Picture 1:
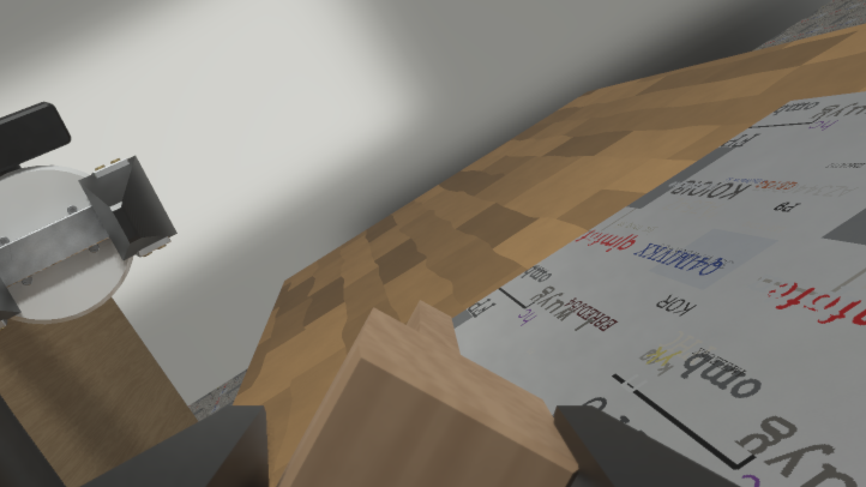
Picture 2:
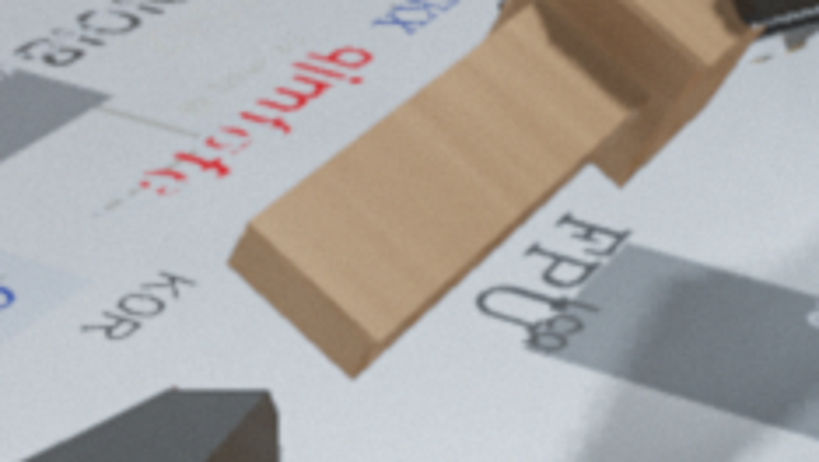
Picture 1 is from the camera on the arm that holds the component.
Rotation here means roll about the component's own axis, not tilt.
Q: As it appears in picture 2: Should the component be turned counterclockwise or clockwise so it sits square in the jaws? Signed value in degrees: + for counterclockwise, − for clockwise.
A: -29
